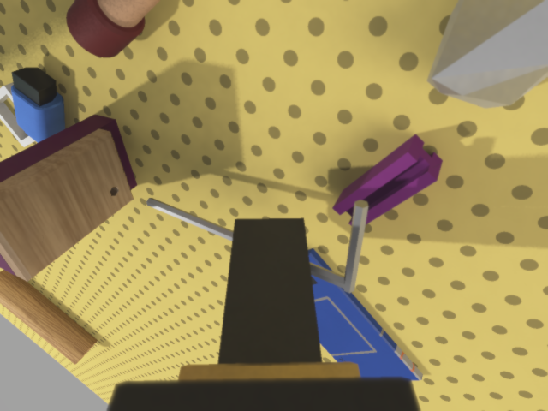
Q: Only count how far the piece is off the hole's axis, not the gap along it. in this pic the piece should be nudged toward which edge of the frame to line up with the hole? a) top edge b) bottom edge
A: b

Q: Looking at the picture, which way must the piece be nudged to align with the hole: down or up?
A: Down

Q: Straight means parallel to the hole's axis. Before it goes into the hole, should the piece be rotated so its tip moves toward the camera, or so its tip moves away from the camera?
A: It should be rotated so its tip moves toward the camera.

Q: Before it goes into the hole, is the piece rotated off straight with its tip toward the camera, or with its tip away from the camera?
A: It's rotated with its tip away from the camera.

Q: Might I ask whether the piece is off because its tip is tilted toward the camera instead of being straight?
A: No

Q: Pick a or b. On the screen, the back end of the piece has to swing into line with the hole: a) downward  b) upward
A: b

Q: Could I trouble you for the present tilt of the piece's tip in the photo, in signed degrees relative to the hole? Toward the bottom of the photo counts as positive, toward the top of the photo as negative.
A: -3°

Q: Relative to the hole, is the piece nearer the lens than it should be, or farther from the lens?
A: Nearer

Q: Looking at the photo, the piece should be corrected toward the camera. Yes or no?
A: No
